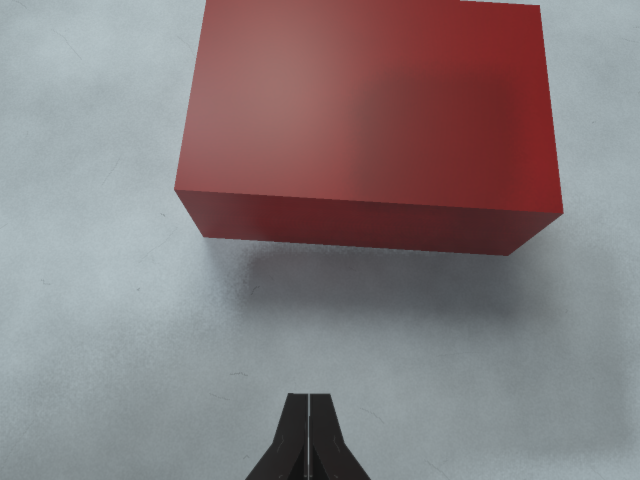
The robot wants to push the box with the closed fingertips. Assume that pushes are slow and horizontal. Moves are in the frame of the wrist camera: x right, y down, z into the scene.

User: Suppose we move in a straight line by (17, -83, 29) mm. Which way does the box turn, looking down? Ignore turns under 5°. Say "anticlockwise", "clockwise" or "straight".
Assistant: straight

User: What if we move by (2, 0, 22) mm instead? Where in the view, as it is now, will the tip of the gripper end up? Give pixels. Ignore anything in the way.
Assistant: (318, 401)

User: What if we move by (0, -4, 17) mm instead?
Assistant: (310, 393)

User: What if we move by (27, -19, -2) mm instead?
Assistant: (417, 360)

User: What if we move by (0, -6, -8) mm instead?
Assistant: (307, 419)

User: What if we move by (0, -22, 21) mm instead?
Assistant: (310, 330)

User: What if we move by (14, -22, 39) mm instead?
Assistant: (352, 321)
